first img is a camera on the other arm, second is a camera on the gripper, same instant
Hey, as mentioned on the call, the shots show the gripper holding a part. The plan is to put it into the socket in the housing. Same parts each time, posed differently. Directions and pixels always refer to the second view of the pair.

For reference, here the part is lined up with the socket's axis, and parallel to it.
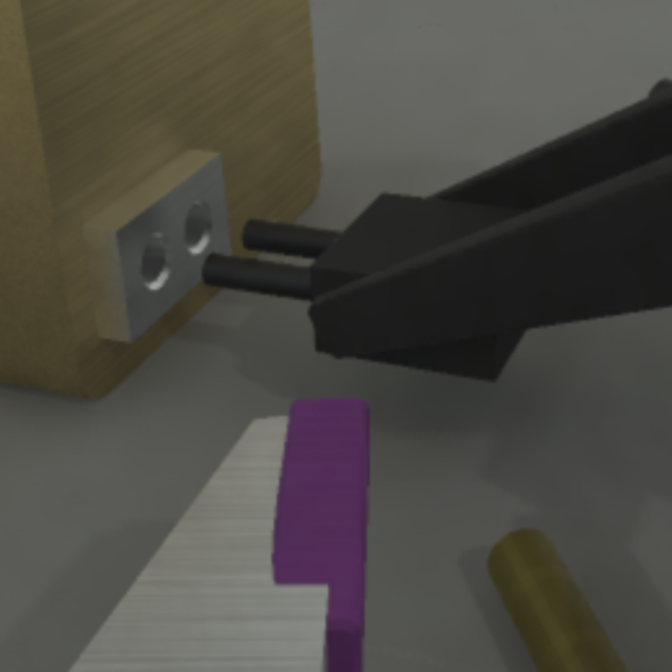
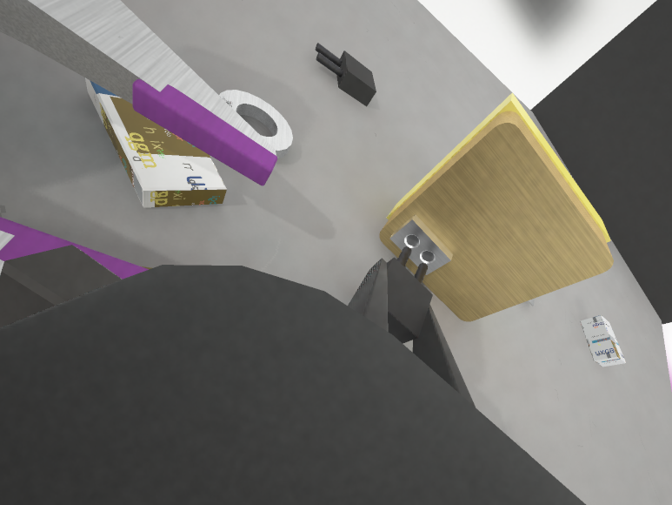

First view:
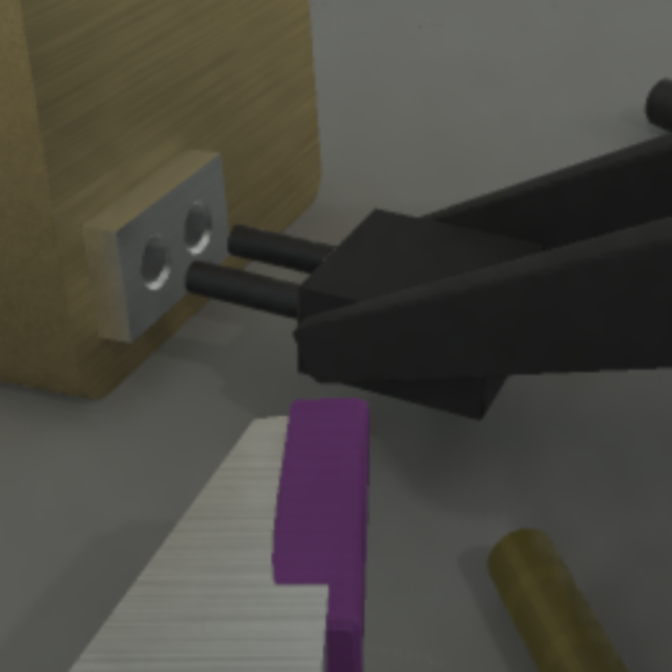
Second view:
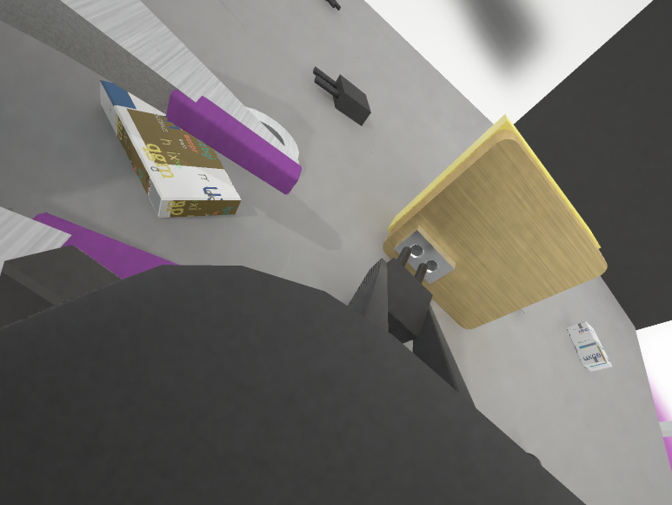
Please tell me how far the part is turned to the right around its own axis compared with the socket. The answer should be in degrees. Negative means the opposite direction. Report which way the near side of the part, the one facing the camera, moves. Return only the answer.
0

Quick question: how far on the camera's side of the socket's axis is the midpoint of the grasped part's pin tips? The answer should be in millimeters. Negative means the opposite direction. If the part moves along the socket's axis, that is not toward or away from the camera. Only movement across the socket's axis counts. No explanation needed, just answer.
5

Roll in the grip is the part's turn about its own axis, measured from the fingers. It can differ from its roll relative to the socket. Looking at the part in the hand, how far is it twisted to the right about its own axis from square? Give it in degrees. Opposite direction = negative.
0

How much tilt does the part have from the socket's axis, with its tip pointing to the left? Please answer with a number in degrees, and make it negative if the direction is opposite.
-3
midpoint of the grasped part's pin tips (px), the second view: [415, 258]
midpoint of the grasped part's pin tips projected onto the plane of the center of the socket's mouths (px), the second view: [419, 249]
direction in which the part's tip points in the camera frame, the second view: [0.36, -0.65, 0.67]

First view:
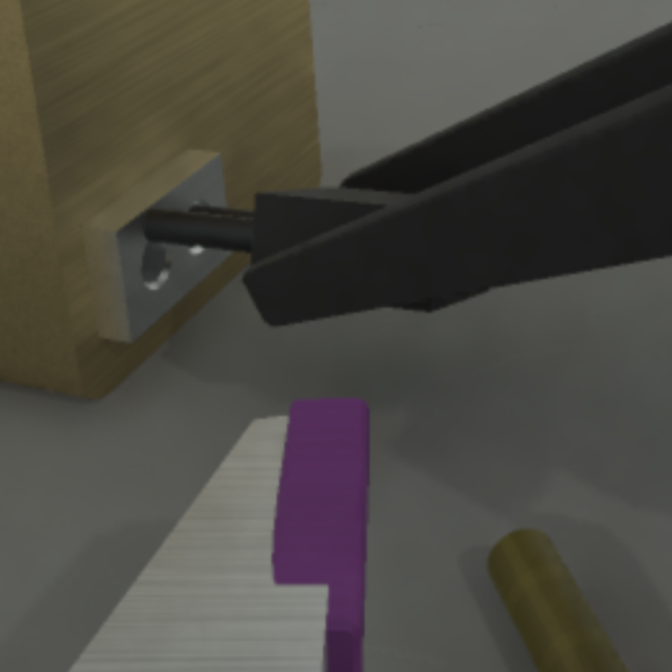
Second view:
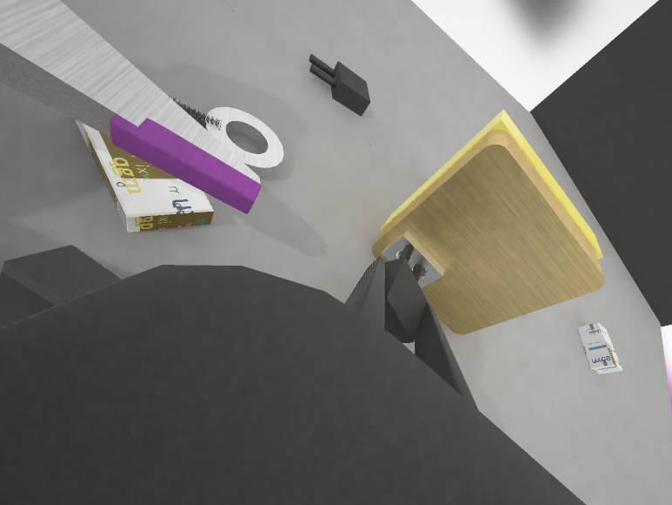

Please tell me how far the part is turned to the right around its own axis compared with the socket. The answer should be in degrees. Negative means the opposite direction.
21

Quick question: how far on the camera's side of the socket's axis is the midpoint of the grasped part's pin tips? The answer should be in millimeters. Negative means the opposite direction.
6

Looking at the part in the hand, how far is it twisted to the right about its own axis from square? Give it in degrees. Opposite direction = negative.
21

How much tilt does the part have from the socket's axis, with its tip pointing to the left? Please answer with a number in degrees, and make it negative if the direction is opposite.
2
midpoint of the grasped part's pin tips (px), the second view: [413, 258]
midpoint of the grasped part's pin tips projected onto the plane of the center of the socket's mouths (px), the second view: [414, 256]
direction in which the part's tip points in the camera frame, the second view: [0.34, -0.65, 0.68]

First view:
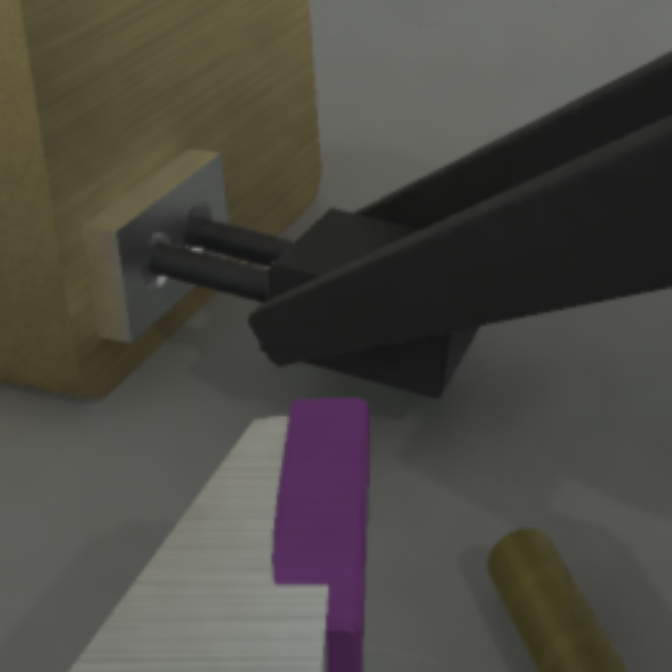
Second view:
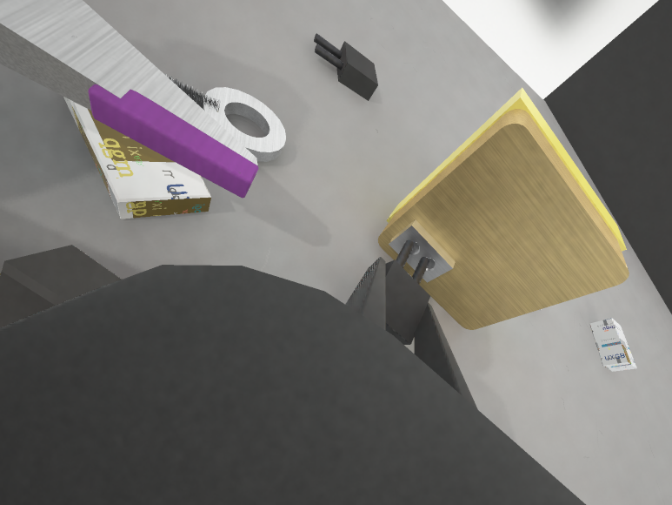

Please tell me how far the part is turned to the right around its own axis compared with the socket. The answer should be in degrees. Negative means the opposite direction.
7

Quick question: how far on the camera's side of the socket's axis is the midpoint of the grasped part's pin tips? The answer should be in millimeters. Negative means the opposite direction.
3

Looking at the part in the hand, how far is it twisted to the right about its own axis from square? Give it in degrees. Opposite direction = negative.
8
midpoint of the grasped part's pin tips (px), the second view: [417, 252]
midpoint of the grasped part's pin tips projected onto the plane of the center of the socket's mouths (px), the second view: [418, 250]
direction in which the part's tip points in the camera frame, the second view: [0.41, -0.77, 0.49]

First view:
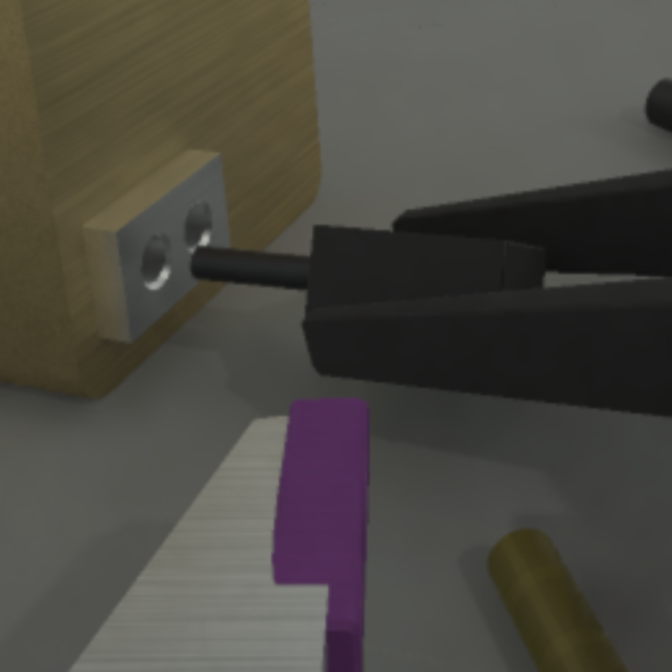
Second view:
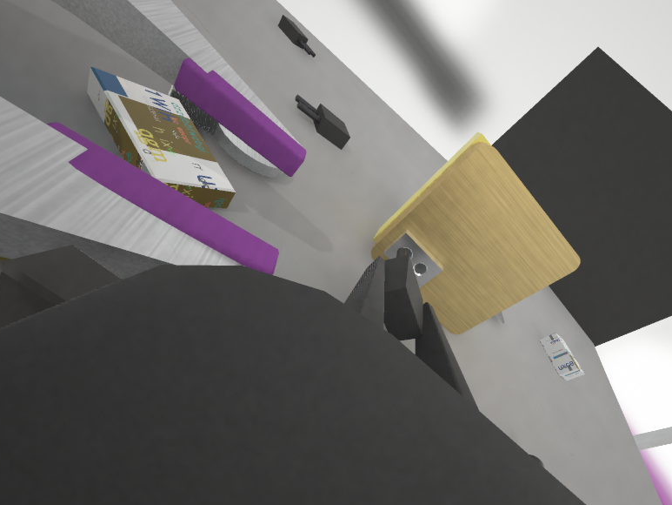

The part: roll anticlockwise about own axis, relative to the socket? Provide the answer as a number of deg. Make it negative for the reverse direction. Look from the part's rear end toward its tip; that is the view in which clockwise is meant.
-28

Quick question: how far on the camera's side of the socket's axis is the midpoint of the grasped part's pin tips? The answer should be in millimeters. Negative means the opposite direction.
4

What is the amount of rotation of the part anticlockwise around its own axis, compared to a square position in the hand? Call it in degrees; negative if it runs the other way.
-28

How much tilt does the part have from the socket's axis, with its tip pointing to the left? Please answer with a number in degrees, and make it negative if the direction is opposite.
3
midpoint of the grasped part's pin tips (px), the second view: [405, 261]
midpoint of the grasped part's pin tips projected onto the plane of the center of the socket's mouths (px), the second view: [407, 254]
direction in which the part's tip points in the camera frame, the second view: [0.14, -0.56, 0.82]
